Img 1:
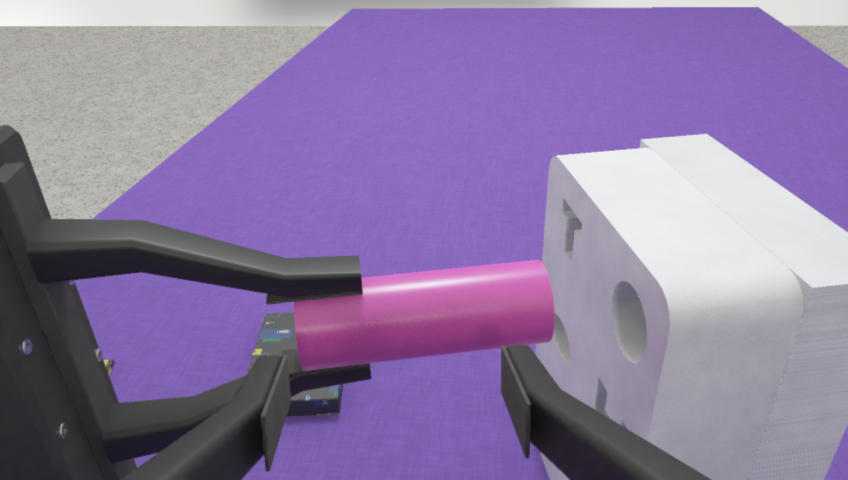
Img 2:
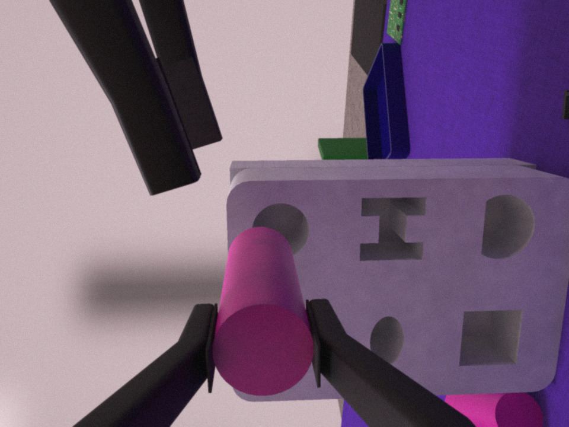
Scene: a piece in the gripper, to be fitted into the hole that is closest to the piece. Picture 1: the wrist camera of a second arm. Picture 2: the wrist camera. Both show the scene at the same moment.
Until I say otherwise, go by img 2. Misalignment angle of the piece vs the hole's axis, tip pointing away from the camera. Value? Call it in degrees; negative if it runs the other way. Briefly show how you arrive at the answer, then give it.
If it were straight, the piece would be seen about 18° from end-on
It's seen about 18° from end-on
Its back end leans 18 - 18 = 0°
=> 0
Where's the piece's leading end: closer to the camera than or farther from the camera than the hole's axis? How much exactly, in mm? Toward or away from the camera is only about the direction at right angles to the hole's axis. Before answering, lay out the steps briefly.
Img 2: tip at (260, 257), hole at (280, 231)
Img 1: tip at (541, 301), hole at (628, 321)
Let g be the gap along the axis, d the offset away from img 2's camera, and s the offset to the right in img 2
s ≈ -11.2 mm
In img 2 it looks 10.1 mm out along the axis: 0.27 g + 0.96 d + 0.08 s = 10.1
In img 1 it looks 28.0 mm out along the axis: 0.92 g + 0.31 d + 0.22 s = 28.0
Solving: g = 32.3 mm, d = 2.4 mm
=> Farther, 2.4 mm
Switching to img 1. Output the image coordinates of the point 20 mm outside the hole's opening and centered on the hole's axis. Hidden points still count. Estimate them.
(575, 327)
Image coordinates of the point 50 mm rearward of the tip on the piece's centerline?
(401, 316)
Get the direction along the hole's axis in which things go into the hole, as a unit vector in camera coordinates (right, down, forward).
[0.99, -0.10, 0.10]
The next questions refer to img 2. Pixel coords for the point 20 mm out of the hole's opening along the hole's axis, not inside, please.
(282, 242)
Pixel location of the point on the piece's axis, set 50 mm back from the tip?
(261, 302)
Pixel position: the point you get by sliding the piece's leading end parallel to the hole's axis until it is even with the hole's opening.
(259, 238)
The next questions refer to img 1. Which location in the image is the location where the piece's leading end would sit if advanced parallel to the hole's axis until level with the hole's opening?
(628, 291)
